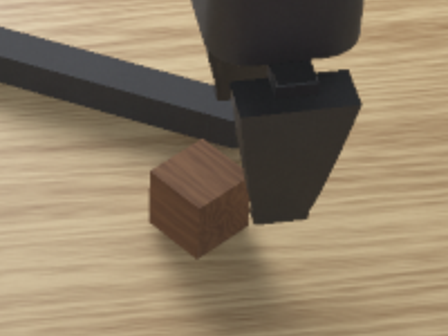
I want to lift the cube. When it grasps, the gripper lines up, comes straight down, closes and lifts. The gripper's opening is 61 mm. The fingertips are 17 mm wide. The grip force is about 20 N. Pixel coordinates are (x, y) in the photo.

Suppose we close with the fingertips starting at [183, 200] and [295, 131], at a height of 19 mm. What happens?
A finger hits the cube on the way in.
